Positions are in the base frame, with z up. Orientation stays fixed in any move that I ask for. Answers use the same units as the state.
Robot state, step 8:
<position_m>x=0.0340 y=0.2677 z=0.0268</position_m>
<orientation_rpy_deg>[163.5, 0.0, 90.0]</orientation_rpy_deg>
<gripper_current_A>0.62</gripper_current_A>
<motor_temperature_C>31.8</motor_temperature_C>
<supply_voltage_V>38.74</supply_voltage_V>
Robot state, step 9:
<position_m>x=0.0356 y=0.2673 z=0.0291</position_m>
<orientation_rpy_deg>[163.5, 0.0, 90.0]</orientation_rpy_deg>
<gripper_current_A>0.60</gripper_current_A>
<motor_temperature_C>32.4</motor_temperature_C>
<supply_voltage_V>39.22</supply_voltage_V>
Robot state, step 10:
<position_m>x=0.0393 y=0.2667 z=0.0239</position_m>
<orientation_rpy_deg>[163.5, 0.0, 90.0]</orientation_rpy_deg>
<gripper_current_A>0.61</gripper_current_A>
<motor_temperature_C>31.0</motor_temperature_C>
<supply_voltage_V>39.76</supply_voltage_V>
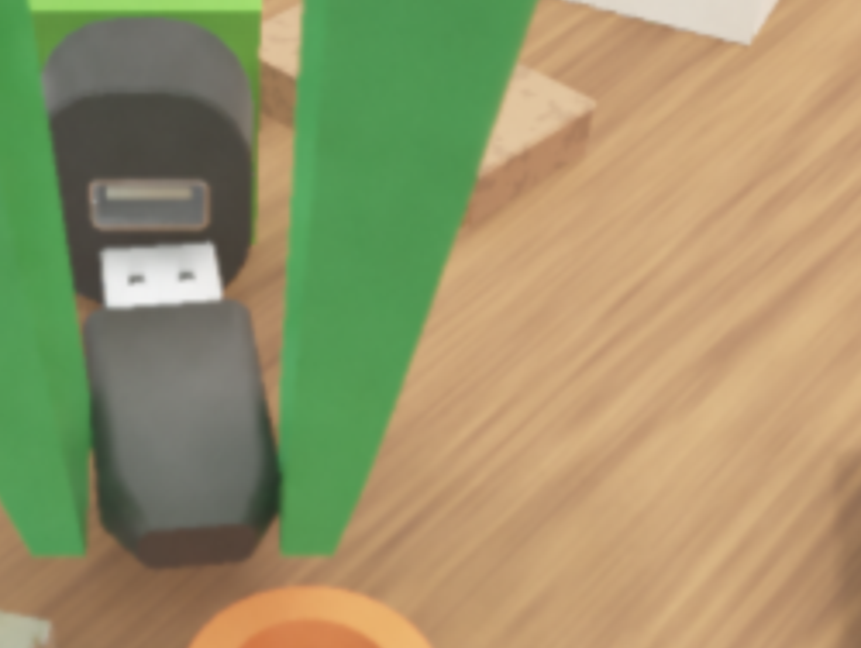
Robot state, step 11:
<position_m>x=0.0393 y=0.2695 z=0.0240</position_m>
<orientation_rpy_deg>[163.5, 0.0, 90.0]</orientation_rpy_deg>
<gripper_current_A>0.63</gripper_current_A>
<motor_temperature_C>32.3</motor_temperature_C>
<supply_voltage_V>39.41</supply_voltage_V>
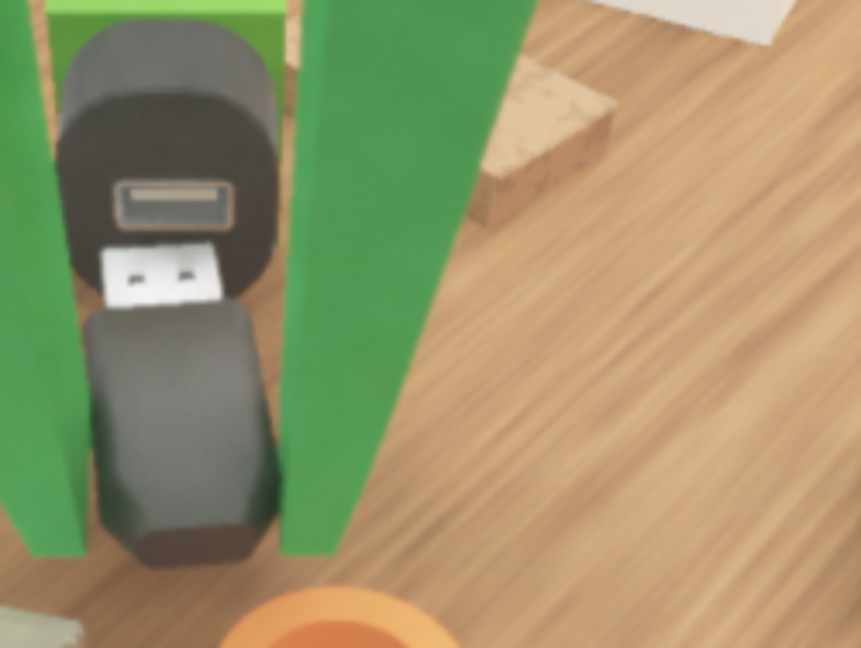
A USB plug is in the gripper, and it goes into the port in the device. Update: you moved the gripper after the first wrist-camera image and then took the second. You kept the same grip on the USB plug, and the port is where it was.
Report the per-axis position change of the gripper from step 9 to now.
x=0.0037 y=0.0022 z=-0.0051
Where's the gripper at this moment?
x=0.0393 y=0.2695 z=0.0240
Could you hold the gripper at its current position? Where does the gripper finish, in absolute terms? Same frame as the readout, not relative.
x=0.0393 y=0.2695 z=0.0240
